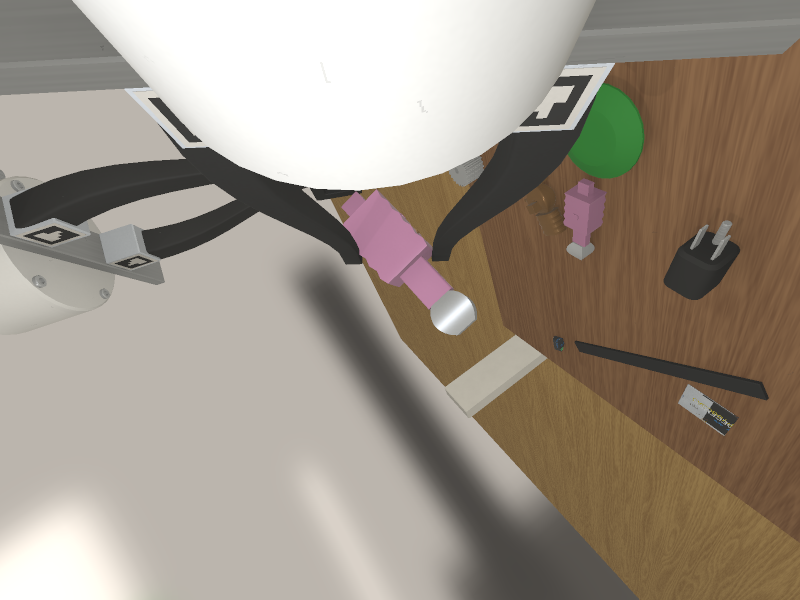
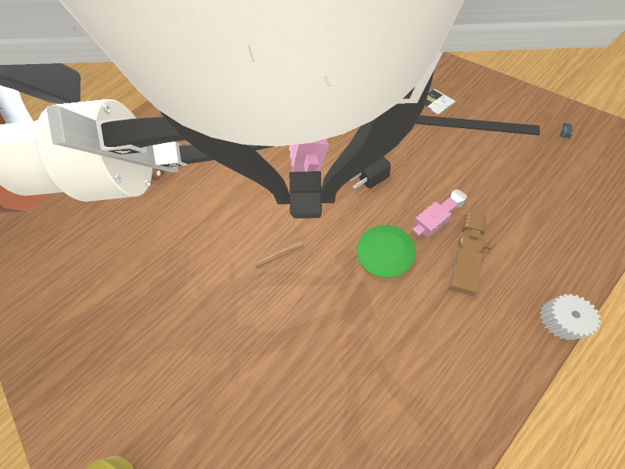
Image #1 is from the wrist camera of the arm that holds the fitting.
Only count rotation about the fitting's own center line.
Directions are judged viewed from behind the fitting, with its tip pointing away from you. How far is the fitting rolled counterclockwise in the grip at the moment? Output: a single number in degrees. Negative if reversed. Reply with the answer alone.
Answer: 18.4

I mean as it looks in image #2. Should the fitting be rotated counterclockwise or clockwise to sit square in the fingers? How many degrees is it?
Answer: 18.4° counterclockwise

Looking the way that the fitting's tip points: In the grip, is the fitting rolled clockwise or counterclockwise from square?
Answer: Counterclockwise
